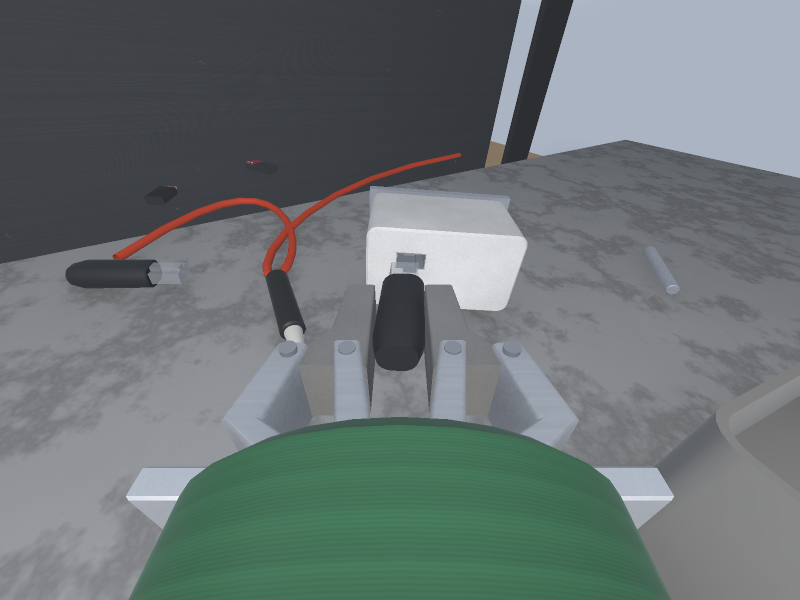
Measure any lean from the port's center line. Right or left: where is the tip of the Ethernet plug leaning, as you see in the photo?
right

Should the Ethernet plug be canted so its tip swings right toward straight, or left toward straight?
Left

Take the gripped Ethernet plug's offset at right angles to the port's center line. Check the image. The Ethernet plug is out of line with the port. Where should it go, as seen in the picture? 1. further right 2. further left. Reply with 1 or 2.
1

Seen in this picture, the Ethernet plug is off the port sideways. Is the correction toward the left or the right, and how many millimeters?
Toward the right, 2.6 mm

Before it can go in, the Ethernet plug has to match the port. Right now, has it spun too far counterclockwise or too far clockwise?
counterclockwise

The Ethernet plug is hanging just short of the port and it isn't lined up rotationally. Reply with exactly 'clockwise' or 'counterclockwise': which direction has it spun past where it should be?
counterclockwise

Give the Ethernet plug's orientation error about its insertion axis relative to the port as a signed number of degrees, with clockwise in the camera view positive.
-4°

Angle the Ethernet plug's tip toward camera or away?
toward

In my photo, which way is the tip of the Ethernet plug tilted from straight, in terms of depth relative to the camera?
Away from the camera
